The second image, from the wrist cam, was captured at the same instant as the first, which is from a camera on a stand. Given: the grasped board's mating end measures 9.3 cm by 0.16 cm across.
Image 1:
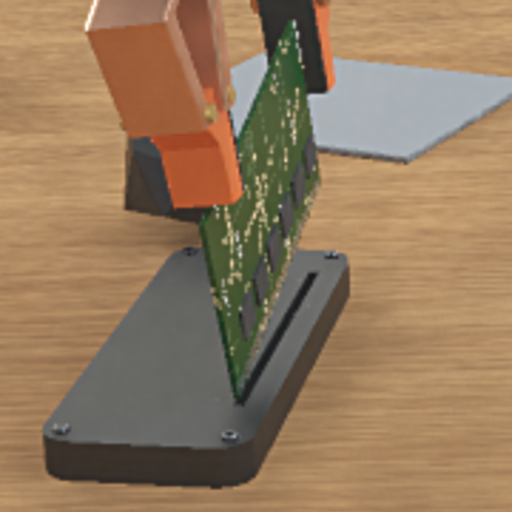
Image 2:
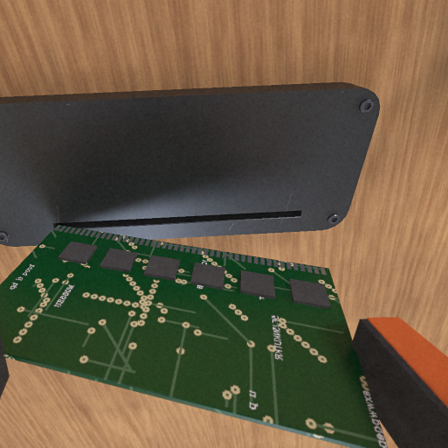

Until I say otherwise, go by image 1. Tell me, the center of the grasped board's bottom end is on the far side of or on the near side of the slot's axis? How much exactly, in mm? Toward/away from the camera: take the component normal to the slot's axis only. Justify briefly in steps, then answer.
Image 1: leading end at (280, 284), slot at (278, 334)
Image 2: leading end at (181, 246), slot at (178, 220)
Let g be the gap along the axis, d the offset away from image 1's camera, and s the offset to the right in image 1
s ≈ 1.1 mm
In image 1 it looks 13.1 mm out along the axis: 0.93 g + 0.37 d = 13.1
In image 2 it looks -0.9 mm across the axis (right is positive): 1.0 d + 0.05 s = -0.9
Solving: g = 14.5 mm, d = -1.0 mm
So: 1.0 mm to the near side
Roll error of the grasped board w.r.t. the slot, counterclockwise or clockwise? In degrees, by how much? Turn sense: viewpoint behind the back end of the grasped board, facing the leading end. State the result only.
3° clockwise
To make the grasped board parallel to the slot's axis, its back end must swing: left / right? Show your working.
Leading end at (280, 284)
50 mm back along its center line: (251, 127)
If it were straight, that would be at (270, 102)
The difference has a component of 20.4 px left
At about 3.93 px/mm, that's 20.4 / 3.93 = 5.2 mm
Its back end leans asin(5.2 / 50) = 6° that way, so its leading end points right
So: Right
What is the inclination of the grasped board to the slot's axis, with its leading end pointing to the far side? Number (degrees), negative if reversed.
16
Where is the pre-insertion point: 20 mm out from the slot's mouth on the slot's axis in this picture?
(274, 263)
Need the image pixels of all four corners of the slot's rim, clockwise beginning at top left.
(308, 273), (317, 273), (244, 403), (234, 402)
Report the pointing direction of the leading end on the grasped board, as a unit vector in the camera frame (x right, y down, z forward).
[0.14, 0.80, 0.58]
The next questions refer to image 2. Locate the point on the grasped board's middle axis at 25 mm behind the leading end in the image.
(166, 296)
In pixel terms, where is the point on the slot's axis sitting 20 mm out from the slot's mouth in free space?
(185, 252)
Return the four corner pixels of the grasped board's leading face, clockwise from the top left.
(63, 225), (320, 266), (319, 270), (64, 229)
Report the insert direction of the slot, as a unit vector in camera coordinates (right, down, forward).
[-0.04, -0.51, 0.86]
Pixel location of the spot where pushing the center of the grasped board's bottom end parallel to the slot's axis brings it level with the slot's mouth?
(176, 223)
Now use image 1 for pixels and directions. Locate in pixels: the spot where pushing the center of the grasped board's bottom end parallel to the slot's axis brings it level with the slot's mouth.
(282, 335)
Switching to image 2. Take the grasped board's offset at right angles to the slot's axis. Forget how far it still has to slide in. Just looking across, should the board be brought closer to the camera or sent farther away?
closer
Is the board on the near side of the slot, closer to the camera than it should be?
No
